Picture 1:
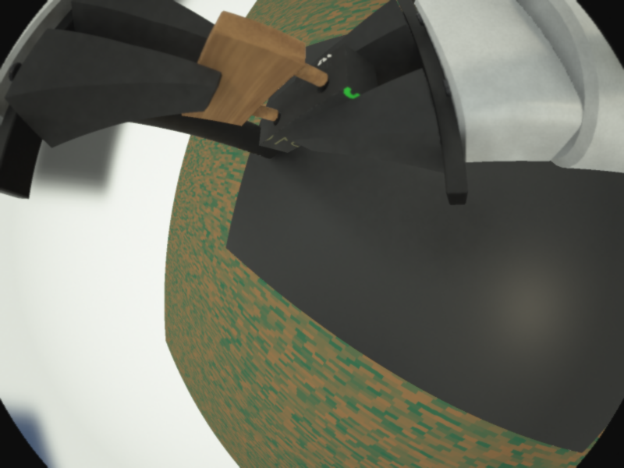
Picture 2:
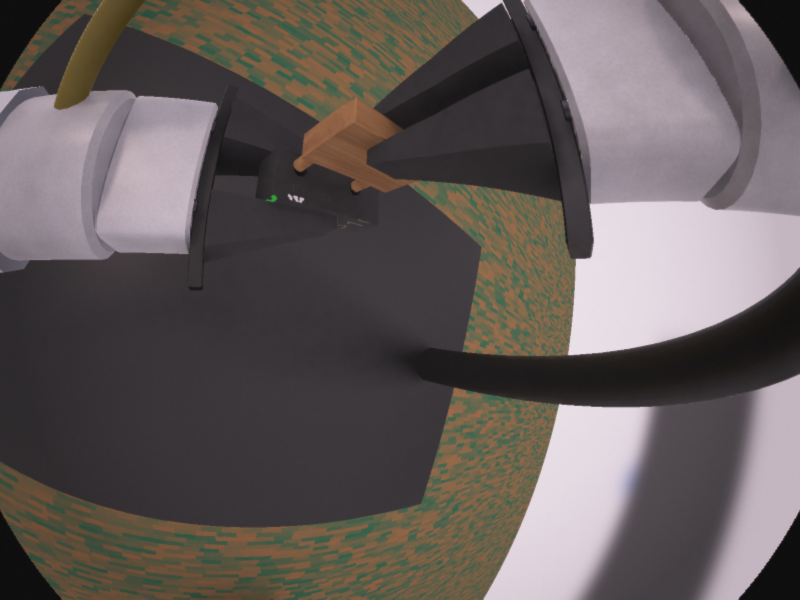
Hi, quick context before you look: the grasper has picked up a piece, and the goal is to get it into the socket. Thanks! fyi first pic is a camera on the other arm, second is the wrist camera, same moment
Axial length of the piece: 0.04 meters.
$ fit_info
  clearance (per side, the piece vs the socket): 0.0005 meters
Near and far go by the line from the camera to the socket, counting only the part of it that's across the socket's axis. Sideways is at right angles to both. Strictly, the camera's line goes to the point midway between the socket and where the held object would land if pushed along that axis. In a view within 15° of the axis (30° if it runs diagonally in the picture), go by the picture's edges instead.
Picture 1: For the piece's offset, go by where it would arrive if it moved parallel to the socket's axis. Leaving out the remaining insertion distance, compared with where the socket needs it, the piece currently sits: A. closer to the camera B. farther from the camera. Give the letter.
A
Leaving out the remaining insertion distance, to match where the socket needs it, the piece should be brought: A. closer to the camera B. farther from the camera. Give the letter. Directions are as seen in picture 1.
B
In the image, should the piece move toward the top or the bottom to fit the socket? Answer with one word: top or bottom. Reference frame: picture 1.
bottom
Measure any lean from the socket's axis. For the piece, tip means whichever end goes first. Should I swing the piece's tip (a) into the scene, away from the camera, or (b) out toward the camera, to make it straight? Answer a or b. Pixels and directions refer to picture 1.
b
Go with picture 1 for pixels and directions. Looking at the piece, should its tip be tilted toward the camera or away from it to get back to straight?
toward
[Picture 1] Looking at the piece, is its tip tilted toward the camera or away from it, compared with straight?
away
